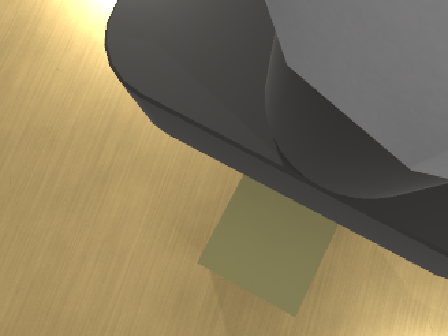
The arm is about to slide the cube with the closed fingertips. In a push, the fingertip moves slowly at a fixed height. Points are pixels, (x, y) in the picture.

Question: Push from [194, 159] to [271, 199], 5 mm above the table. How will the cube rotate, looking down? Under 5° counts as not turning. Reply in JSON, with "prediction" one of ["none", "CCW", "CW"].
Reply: {"prediction": "CW"}
